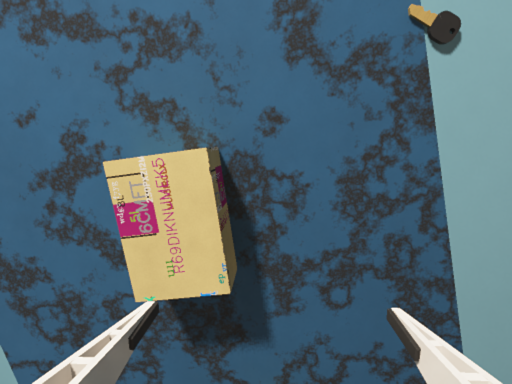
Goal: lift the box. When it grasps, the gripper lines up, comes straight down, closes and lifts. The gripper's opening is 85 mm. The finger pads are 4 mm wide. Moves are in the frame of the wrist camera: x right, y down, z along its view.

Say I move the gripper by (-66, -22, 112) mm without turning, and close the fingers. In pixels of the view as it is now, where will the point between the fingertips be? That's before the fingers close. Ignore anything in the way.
(180, 219)

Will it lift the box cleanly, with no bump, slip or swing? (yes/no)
yes

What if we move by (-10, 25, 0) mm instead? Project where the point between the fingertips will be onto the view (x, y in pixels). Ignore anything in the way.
(243, 375)

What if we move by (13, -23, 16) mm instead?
(297, 241)

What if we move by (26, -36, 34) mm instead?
(317, 208)

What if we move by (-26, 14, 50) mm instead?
(219, 294)

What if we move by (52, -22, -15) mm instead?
(439, 261)

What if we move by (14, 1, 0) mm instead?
(306, 313)

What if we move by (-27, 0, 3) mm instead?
(198, 307)

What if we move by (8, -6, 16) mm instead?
(287, 280)
